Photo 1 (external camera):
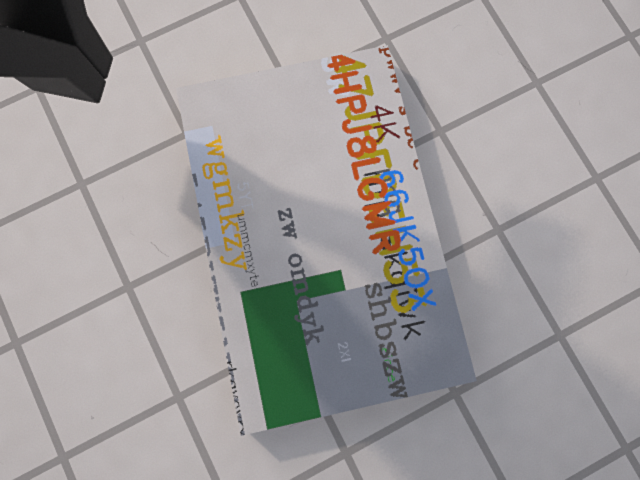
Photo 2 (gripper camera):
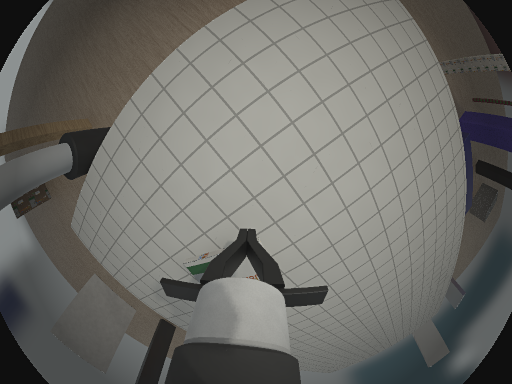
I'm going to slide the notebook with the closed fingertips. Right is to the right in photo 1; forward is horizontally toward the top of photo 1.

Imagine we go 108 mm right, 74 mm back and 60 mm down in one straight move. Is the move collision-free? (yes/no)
no
